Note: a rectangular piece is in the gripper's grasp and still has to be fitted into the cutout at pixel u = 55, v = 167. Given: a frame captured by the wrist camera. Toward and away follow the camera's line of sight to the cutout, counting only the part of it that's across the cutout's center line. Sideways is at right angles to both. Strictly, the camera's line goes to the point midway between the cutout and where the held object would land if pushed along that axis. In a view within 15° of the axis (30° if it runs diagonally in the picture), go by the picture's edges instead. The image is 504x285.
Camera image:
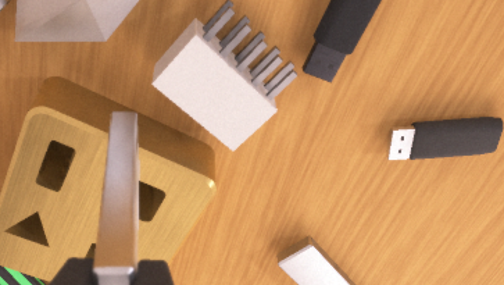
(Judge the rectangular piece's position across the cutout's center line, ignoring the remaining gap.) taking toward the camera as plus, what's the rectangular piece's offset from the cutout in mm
+30 mm

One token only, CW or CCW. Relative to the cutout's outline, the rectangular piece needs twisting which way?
CW

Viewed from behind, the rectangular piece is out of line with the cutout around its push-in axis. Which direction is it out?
Counterclockwise

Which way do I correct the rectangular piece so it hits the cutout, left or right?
left

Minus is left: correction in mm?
-21 mm

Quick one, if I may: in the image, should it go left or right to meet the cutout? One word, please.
left

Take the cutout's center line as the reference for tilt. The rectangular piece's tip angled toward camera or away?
away

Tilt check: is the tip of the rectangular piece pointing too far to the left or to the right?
left

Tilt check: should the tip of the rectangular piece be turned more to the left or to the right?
right

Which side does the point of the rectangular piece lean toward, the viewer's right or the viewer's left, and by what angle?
The viewer's left, 3.1°
